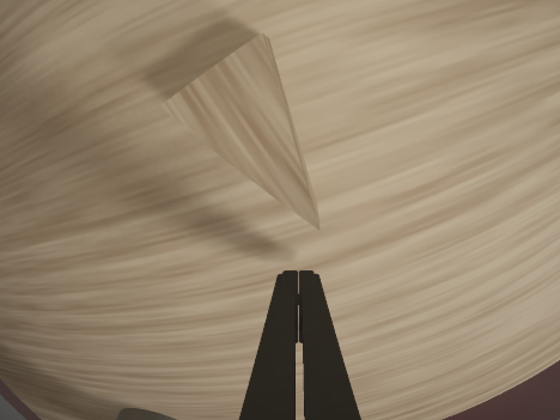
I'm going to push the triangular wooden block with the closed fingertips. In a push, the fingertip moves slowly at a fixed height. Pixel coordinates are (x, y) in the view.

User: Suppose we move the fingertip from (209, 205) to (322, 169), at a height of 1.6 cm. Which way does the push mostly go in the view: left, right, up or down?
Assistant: right

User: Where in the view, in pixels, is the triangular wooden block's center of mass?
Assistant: (252, 120)

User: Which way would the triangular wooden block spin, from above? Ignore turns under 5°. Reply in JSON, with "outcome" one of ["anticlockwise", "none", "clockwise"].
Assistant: {"outcome": "anticlockwise"}
